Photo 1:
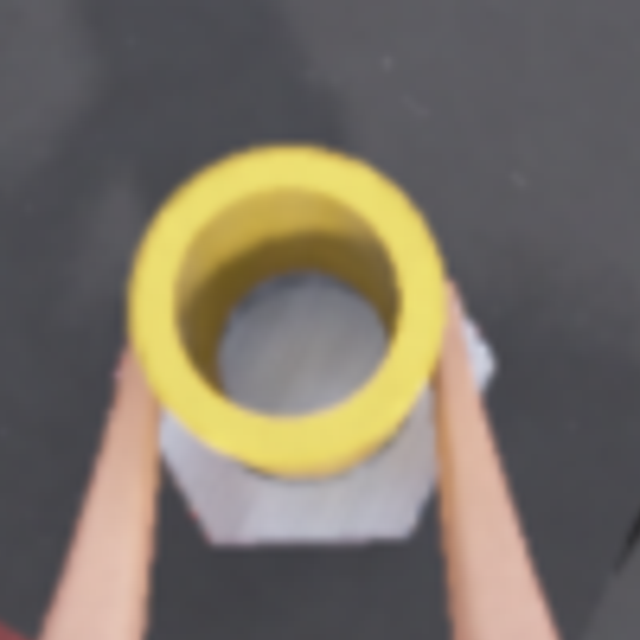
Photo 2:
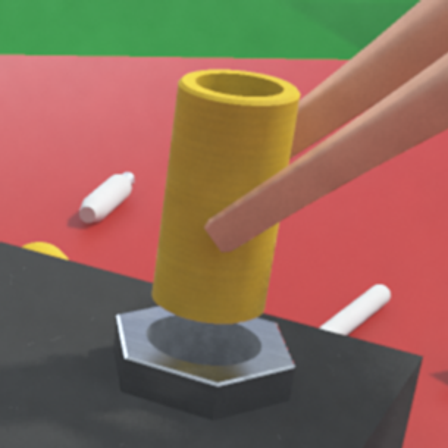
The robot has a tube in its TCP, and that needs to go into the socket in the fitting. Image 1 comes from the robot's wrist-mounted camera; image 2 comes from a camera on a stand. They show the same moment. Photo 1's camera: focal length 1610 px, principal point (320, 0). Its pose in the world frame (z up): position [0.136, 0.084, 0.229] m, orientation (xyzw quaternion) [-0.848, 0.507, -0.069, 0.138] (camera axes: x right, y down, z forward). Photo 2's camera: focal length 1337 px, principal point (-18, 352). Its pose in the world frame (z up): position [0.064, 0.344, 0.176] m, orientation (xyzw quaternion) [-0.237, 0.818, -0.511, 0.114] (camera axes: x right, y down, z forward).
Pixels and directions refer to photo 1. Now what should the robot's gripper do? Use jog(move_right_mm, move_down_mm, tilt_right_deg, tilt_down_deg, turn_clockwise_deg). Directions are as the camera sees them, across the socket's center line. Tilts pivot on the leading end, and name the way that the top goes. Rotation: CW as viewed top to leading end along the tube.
jog(-0.2, 0.2, 0, 0, 0)
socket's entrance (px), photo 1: (304, 366)
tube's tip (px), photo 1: (303, 356)
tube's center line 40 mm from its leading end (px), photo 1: (289, 309)
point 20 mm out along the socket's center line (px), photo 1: (297, 348)
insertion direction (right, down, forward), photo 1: [0.02, 0.30, 0.95]
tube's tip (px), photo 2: (208, 299)
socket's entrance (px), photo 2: (203, 339)
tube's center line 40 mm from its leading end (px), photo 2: (235, 114)
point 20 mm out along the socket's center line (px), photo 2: (216, 252)
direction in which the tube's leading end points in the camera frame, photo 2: [-0.06, 0.89, 0.45]
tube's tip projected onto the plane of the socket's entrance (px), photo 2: (202, 338)
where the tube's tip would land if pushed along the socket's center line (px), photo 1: (306, 364)
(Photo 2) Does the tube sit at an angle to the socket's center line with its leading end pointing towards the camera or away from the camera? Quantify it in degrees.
0 degrees
